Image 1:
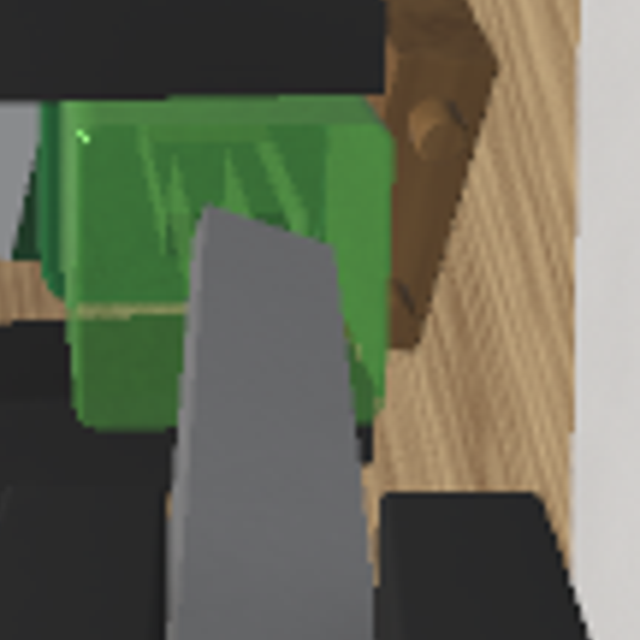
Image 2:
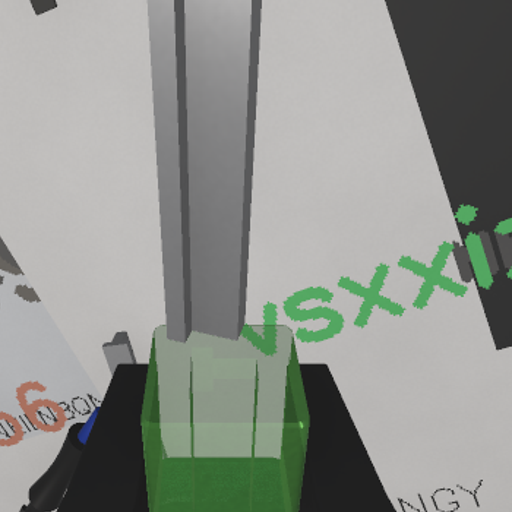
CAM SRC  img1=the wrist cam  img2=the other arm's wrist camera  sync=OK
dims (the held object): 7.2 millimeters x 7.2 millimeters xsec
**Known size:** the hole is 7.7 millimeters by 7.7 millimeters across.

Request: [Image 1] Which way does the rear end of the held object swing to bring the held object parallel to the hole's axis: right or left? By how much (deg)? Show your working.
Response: Leading end at (247, 286)
30 mm back along its center line: (247, 518)
If it were straight, that would be at (323, 515)
The difference has a component of 73.2 px left
At about 24.62 px/mm, that's 73.2 / 24.62 = 3.0 mm
Its rear end leans asin(3.0 / 30) = 6° that way, so its leading end points right
Answer: 6° right
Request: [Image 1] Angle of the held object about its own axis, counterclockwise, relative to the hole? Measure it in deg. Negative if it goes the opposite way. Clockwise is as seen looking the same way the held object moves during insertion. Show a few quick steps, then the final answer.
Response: Across its leading end, its midline runs from (183, 265) to (311, 307)
Matched to the hole, that would run from (179, 285) to (315, 287)
So it's rolled about 18° clockwise
Answer: -18
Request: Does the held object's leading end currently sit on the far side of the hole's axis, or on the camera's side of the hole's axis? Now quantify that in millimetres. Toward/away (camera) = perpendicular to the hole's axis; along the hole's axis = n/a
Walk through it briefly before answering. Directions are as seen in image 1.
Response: Image 1: leading end at (247, 286), hole at (234, 280)
Image 2: leading end at (209, 324), hole at (224, 368)
Let g be the gap along the axis, d the offset away from image 1's camera, and s the offset to the right in image 1
s ≈ 0.6 mm
In image 1 it looks 0.5 mm out along the axis: 0.32 g + 0.95 d - 0.01 s = 0.5
In image 2 it looks 4.7 mm out along the axis: 0.76 g + 0.22 d + 0.61 s = 4.7
Solving: g = 6.1 mm, d = -1.5 mm
Answer: 1.5 mm to the camera's side
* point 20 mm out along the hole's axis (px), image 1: (275, 409)
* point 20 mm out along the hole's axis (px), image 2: (226, 210)
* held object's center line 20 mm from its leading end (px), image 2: (210, 157)
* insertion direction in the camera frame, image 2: [0.00, 0.85, 0.52]
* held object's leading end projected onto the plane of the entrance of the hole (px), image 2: (209, 367)
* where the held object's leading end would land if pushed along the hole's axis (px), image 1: (236, 251)
